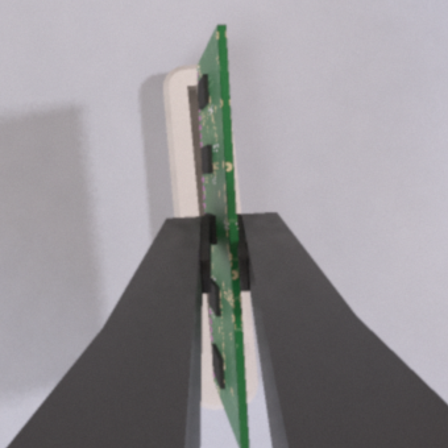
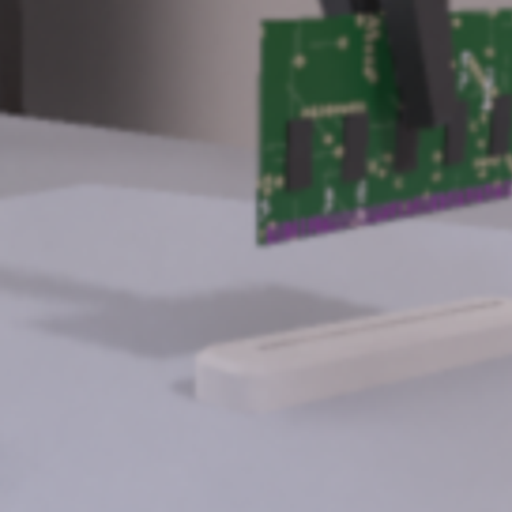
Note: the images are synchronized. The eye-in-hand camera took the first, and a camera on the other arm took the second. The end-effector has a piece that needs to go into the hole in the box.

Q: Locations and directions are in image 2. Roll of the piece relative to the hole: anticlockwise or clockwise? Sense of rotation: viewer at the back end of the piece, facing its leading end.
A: Clockwise

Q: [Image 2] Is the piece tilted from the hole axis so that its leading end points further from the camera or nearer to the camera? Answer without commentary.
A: Further

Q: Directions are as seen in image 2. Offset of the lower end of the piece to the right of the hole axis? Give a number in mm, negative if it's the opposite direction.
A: -0.2
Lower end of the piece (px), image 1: (208, 221)
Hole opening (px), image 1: (204, 221)
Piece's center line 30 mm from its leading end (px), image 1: (225, 231)
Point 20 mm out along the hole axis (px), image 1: (207, 220)
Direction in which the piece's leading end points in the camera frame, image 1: [-0.05, 0.04, 1.00]
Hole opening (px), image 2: (392, 323)
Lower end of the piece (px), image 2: (398, 219)
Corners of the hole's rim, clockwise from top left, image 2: (254, 346), (496, 301), (506, 303), (264, 349)
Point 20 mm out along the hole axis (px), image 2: (398, 226)
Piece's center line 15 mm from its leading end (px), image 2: (402, 144)
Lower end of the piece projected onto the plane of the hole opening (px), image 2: (391, 323)
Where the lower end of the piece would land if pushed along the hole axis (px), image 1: (205, 222)
